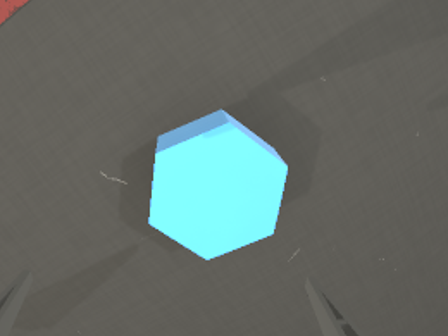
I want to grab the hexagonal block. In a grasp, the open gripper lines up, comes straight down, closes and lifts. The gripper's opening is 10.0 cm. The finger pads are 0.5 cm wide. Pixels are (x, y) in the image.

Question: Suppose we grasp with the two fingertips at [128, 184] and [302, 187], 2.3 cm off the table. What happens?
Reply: It's held firmly, and lifts cleanly.
